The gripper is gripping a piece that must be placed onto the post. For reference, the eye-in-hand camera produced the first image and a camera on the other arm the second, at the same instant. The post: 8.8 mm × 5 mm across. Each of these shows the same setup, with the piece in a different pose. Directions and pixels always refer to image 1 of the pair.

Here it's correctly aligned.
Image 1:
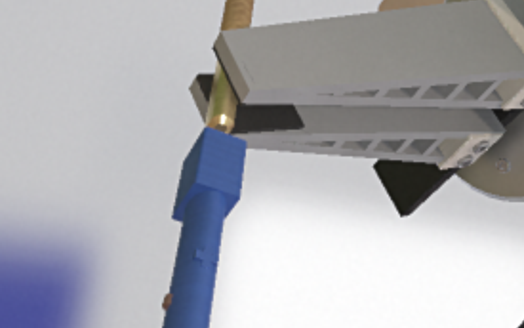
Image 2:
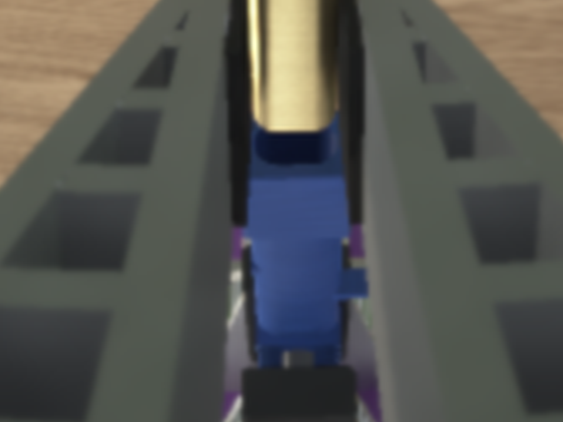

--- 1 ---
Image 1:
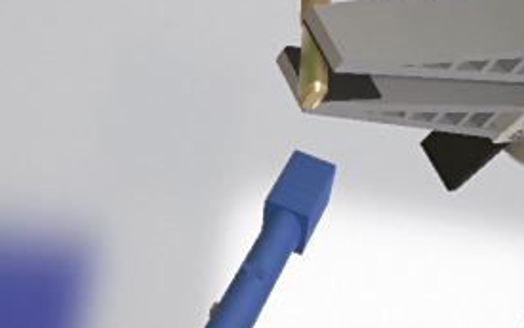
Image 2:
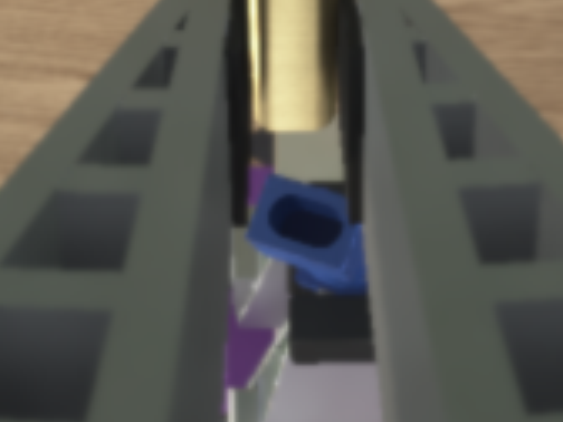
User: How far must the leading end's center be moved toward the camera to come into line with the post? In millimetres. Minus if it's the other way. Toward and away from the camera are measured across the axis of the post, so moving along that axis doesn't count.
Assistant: +1.5
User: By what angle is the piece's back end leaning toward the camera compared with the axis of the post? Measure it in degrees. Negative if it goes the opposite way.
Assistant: +3
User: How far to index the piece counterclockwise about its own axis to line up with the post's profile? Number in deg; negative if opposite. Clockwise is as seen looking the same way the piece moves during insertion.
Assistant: -22
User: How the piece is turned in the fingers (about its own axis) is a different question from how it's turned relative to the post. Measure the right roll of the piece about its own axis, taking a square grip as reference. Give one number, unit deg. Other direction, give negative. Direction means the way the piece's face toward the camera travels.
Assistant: -23
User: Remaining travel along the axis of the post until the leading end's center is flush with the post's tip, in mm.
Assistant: 21.6 mm

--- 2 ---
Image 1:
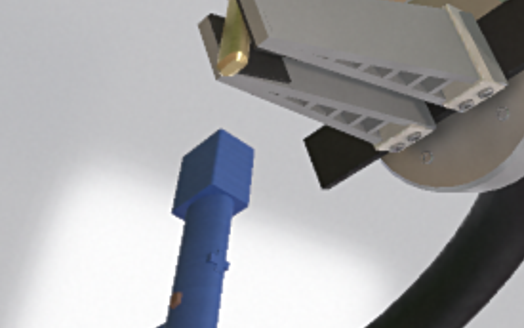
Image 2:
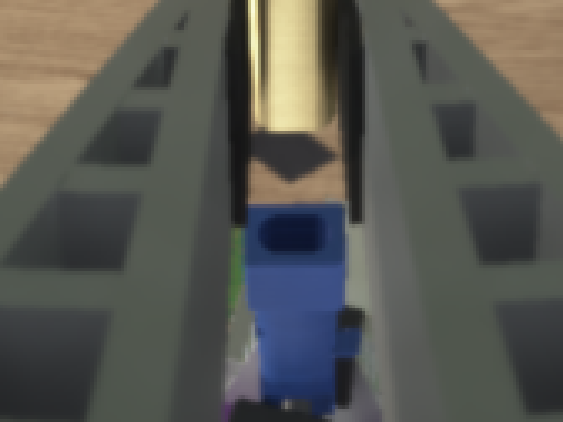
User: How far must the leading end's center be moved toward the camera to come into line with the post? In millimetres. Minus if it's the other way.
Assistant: -0.2
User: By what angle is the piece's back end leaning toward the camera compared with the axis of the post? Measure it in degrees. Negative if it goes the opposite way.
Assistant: 0
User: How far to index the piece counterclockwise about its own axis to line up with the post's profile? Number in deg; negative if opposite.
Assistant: 0
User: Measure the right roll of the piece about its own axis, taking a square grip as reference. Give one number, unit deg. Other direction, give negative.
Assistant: +16
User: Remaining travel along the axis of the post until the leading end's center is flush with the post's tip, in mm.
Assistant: 27.1 mm

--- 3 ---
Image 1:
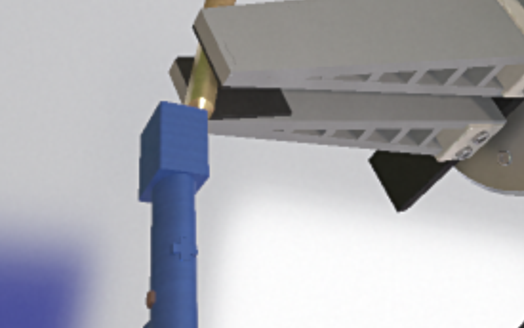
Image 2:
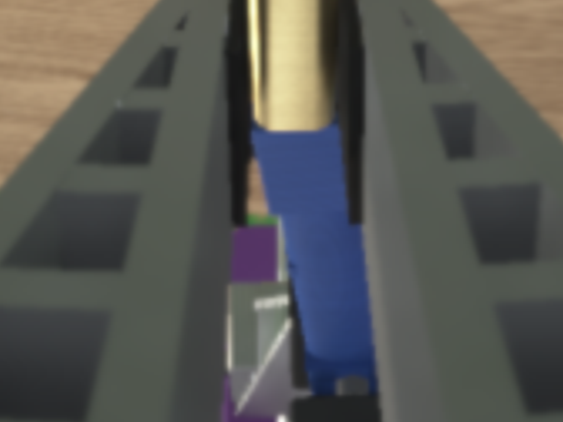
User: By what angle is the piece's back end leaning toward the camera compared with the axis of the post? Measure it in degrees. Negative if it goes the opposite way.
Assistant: -9
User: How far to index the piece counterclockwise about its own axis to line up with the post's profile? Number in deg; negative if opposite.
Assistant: 0
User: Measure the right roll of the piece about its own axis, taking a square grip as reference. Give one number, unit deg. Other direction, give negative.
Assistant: +1
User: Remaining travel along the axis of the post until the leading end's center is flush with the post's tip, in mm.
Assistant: 1.7 mm

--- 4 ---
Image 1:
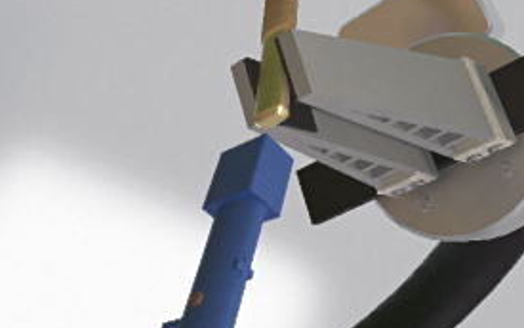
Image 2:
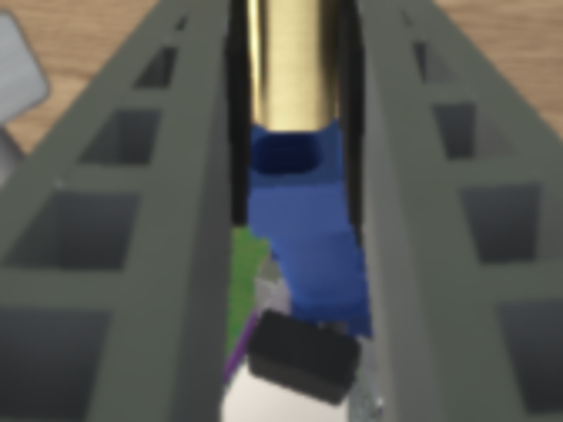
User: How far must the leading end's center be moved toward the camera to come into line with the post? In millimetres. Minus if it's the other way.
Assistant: -3.6
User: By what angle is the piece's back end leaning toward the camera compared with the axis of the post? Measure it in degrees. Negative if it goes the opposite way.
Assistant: -2
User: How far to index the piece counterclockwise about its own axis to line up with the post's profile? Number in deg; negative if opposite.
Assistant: 0
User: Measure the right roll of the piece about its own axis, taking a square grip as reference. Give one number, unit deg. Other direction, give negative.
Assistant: +23
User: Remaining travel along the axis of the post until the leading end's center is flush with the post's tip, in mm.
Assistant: 13.9 mm

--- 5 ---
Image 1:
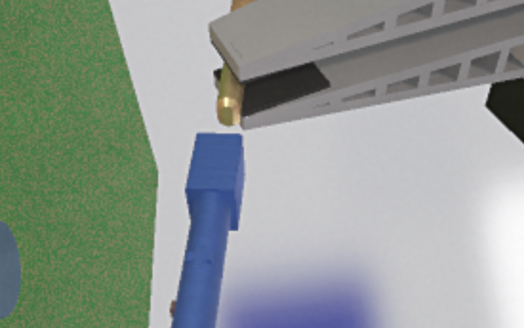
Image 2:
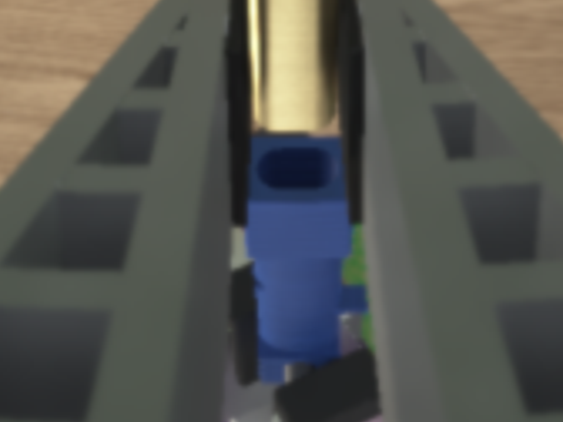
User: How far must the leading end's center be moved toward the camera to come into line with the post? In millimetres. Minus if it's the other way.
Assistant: +0.2
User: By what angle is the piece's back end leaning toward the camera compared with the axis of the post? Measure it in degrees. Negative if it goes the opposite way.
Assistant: 0
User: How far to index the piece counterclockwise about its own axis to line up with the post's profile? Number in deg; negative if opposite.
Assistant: 0
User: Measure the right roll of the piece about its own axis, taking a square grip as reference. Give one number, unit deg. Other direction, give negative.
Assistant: -27
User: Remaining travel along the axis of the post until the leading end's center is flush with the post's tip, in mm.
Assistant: 10.8 mm
